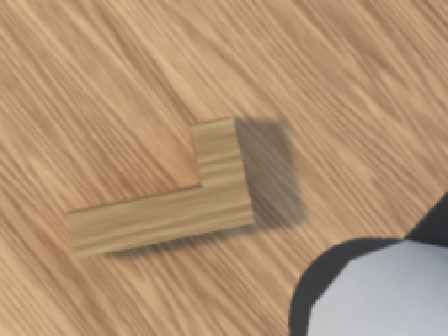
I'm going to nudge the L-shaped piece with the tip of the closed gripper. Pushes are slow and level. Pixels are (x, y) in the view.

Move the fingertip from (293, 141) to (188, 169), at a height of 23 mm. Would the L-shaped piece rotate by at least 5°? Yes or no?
Yes
